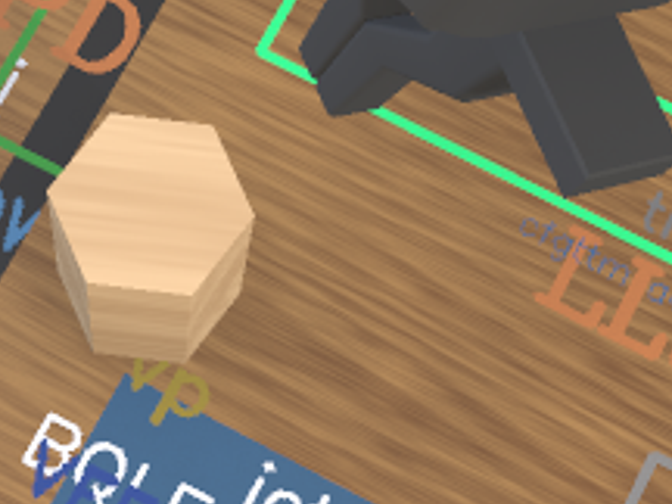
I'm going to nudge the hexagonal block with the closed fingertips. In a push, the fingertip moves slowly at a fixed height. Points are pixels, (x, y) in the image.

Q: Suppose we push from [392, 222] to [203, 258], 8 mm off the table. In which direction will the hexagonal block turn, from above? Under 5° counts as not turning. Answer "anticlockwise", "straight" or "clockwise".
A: straight
